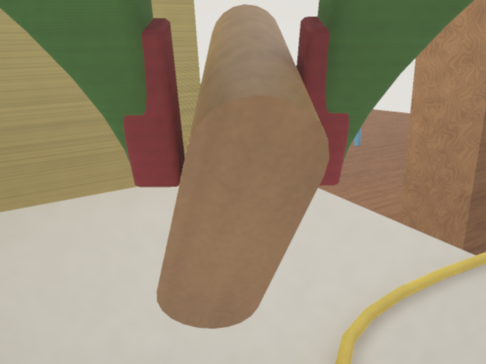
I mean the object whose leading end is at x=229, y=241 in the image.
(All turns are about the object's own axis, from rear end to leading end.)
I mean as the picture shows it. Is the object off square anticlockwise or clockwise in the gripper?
Clockwise
